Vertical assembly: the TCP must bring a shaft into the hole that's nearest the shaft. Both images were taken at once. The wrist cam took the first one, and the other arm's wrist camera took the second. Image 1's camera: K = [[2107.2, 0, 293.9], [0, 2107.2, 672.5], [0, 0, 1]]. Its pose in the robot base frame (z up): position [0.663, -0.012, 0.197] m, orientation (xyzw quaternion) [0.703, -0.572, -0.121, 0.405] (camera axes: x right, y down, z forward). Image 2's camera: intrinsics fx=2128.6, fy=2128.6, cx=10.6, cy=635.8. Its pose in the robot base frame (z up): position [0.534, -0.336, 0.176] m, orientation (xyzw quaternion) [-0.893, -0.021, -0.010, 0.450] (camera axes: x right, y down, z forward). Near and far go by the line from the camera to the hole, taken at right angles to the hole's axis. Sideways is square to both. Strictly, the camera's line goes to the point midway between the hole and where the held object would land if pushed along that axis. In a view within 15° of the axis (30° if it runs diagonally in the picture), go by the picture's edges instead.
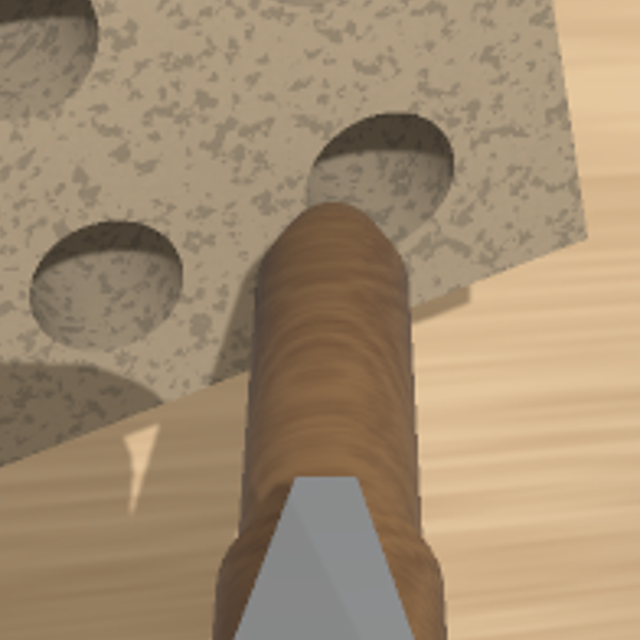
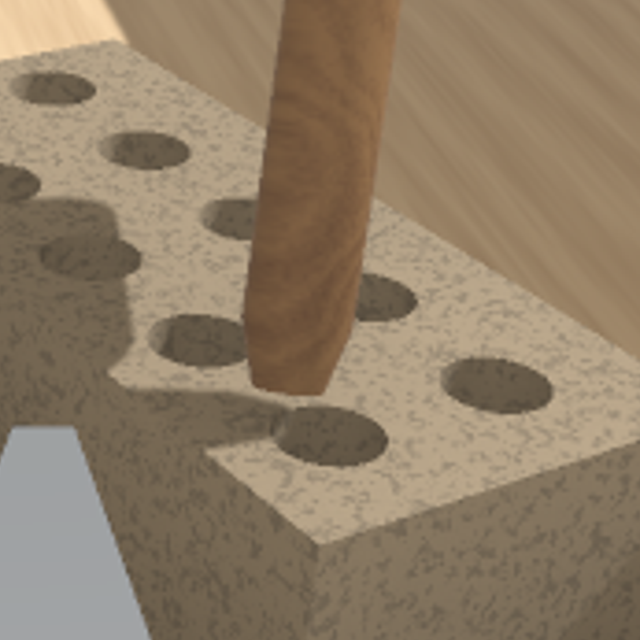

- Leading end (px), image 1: (332, 246)
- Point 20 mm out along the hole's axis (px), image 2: (349, 292)
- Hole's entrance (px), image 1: (380, 181)
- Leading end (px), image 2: (287, 389)
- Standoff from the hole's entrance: 4 mm
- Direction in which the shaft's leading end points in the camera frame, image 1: [0.02, -0.61, 0.79]
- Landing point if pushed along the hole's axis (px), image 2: (284, 415)
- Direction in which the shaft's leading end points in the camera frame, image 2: [-0.10, 0.95, 0.28]
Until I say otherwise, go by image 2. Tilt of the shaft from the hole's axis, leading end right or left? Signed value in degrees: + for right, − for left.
0
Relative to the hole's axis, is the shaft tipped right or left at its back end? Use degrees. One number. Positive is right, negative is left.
0
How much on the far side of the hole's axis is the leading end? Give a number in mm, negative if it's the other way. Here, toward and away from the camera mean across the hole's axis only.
4
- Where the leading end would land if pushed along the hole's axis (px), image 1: (320, 223)
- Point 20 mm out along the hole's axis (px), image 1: (452, 307)
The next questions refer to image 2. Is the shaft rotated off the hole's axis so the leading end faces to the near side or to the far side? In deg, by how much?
21° to the near side
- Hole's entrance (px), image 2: (328, 435)
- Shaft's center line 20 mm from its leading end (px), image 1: (331, 351)
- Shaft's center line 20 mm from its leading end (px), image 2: (310, 229)
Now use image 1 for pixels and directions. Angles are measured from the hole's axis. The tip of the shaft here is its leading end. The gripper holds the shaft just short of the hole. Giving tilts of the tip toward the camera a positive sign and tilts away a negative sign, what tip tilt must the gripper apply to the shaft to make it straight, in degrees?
+17°
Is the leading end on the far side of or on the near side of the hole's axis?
Far side
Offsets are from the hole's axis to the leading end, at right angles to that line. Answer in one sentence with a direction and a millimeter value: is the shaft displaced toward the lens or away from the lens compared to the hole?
It is displaced 1 mm away from the lens.
